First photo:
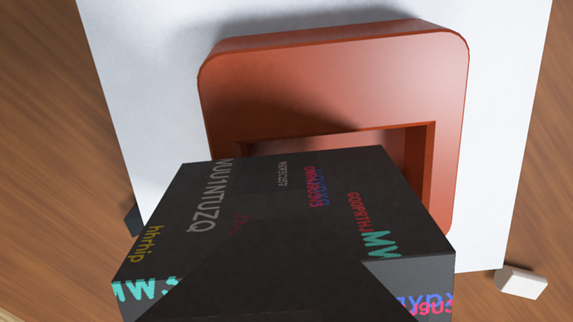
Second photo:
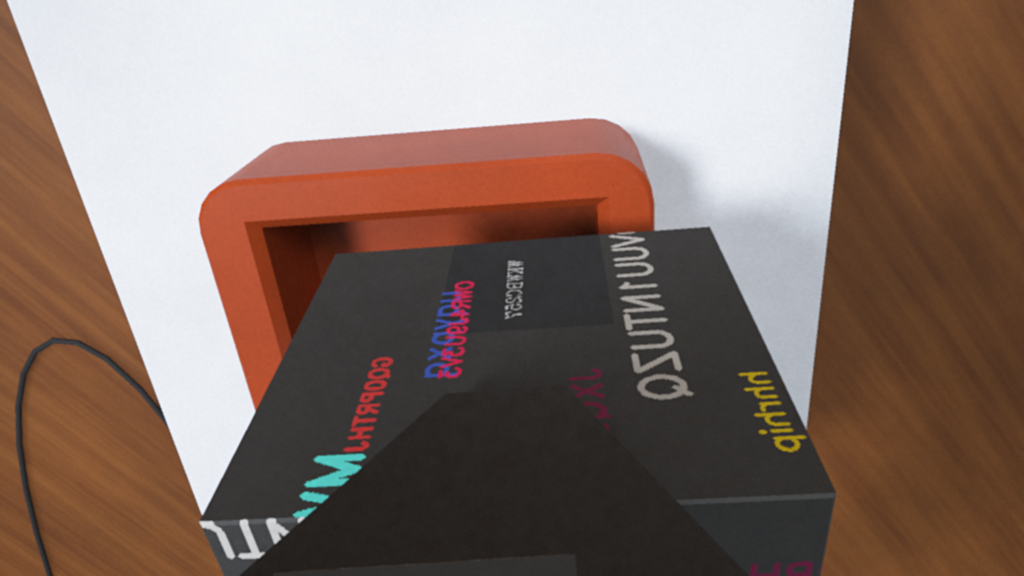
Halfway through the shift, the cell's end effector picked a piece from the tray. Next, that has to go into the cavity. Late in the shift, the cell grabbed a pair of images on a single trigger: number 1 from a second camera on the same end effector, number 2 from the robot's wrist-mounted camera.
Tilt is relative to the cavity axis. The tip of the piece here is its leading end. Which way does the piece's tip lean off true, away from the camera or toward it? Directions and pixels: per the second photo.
Toward
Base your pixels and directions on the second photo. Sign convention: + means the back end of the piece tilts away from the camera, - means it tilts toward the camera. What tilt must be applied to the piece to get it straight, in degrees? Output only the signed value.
-4
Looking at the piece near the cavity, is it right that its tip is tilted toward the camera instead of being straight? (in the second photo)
Yes
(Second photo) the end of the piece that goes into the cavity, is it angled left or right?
left
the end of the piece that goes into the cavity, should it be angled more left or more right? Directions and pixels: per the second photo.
right
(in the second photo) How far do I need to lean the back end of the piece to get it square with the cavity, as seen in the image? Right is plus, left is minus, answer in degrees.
-2°
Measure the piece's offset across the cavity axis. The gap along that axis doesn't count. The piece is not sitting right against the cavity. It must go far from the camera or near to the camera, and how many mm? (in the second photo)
Far from the camera, by 4.7 mm.
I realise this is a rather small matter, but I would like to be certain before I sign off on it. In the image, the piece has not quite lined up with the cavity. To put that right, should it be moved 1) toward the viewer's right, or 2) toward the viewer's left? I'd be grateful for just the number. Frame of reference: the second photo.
2
